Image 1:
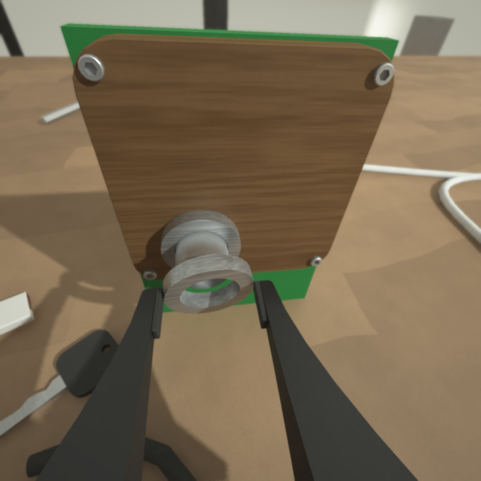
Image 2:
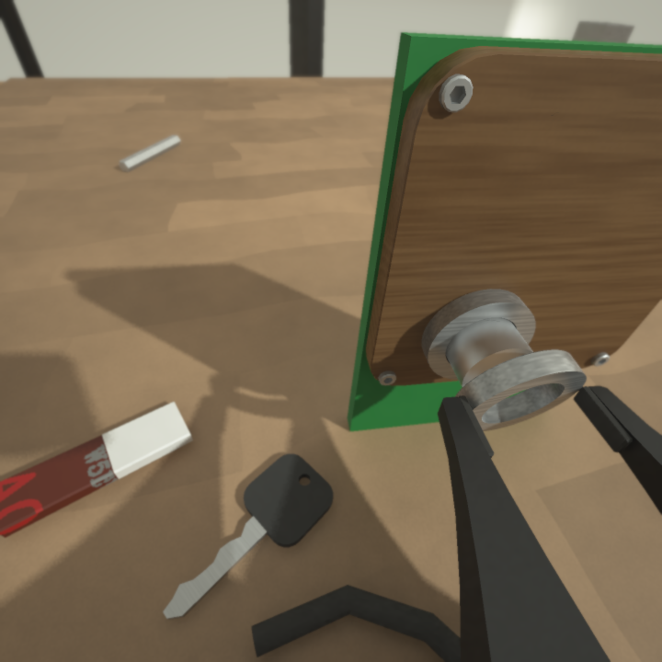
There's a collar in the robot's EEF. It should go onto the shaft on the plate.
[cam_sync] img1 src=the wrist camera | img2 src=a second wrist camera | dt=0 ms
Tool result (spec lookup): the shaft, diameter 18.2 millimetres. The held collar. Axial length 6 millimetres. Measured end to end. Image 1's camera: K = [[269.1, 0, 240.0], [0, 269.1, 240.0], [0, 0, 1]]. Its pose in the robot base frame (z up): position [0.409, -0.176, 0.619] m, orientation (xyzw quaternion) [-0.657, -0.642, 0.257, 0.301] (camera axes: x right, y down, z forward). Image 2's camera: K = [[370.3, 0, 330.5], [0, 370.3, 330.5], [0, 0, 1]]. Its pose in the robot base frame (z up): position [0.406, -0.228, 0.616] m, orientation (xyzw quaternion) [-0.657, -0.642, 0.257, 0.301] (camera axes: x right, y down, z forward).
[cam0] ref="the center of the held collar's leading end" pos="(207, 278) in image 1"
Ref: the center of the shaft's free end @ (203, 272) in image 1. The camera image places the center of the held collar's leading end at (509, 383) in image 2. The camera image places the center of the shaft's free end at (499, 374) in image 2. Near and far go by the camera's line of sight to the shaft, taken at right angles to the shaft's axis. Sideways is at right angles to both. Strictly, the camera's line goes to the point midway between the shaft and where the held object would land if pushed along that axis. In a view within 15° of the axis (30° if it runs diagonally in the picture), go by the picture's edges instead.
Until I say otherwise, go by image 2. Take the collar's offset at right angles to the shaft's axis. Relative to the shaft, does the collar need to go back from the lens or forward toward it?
Forward toward the lens, 1 mm.
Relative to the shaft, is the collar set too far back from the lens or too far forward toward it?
Too far back from the lens, 1 mm.
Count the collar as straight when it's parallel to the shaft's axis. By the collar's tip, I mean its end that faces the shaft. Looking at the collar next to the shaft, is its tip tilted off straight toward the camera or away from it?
Its tip is tilted off toward the camera.
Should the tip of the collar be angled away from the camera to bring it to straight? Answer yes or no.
yes
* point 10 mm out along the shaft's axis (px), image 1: (204, 297)
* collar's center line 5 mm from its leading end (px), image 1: (210, 292)
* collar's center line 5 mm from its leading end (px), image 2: (520, 402)
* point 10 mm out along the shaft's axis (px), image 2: (520, 409)
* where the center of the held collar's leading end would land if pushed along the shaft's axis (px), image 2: (504, 375)
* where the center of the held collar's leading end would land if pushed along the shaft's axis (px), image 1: (207, 272)
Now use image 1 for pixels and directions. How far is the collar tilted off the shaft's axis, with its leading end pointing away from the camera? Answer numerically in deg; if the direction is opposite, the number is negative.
-9
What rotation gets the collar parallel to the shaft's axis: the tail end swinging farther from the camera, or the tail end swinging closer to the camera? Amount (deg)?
9 degrees closer
